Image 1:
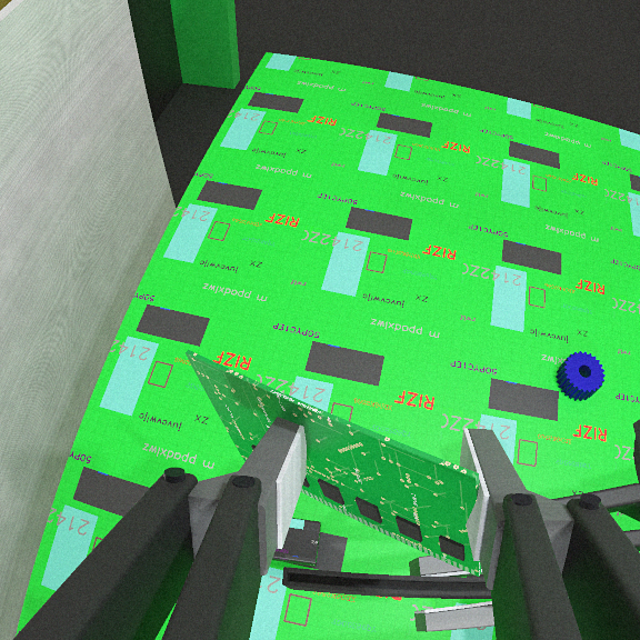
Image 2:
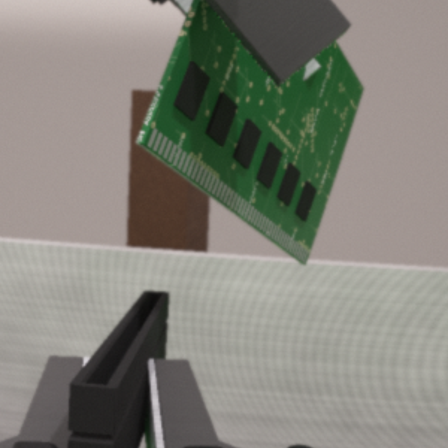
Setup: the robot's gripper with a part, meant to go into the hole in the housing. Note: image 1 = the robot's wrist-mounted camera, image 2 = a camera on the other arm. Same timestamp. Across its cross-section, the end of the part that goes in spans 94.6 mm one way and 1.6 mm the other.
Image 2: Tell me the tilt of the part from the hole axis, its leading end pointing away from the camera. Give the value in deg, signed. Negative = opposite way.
-11
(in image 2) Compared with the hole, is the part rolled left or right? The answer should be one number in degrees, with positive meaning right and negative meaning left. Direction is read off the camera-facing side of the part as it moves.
-28
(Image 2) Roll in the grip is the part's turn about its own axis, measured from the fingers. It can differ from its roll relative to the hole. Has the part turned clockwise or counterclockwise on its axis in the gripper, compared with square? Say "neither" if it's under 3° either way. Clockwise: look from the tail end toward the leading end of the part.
Clockwise
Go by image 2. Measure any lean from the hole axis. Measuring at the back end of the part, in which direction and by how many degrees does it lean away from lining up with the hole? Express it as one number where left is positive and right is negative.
-17°
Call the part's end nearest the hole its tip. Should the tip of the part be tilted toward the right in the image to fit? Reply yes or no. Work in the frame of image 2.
yes
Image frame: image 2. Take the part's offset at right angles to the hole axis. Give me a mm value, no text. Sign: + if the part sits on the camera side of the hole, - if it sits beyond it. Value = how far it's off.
-25.6
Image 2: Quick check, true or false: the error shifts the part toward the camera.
False
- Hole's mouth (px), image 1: [422, 585]
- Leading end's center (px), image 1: [350, 515]
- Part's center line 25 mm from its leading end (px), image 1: [333, 474]
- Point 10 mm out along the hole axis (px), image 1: [425, 583]
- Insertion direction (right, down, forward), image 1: [-0.05, 0.52, 0.86]
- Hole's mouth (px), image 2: [135, 324]
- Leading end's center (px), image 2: [240, 218]
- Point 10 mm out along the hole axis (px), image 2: [137, 275]
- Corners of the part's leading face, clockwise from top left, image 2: [142, 147], [149, 149], [303, 263], [298, 262]
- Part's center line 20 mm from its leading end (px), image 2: [267, 140]
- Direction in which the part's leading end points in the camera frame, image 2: [-0.35, 0.93, -0.13]
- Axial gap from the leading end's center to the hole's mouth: 21.8 mm
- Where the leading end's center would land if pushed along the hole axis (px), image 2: [234, 309]
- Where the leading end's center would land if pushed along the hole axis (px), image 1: [351, 526]
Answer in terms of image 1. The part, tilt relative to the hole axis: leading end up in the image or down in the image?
Down
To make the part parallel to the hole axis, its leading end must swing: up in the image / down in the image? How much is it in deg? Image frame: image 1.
17° up
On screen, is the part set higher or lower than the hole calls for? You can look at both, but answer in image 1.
higher
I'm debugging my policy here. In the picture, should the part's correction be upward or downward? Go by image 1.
Downward
